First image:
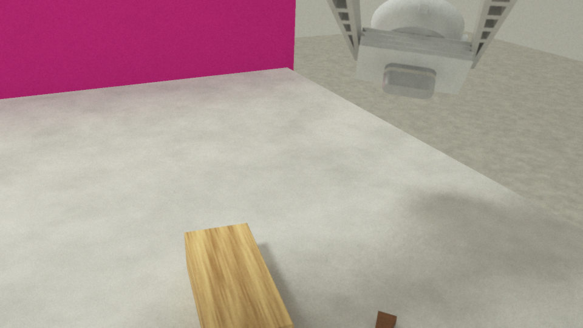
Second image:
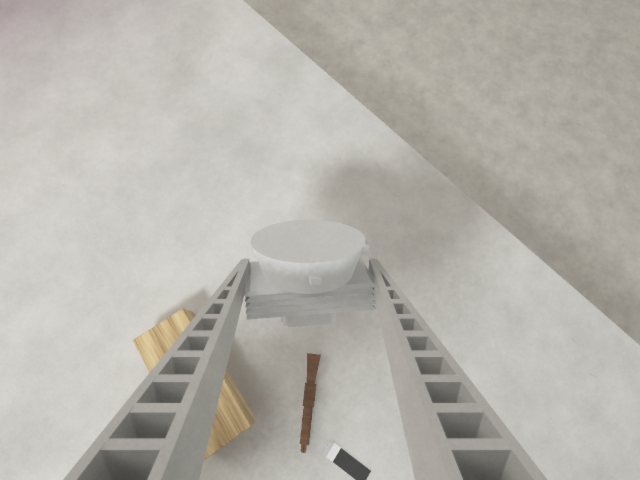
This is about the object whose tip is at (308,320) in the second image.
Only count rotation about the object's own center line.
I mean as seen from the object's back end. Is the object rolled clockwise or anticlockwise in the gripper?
anticlockwise

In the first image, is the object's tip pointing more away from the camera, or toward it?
toward

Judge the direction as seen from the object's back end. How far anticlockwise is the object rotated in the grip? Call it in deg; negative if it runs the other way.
+7.5

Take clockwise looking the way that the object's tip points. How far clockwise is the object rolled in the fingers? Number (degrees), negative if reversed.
-7.5
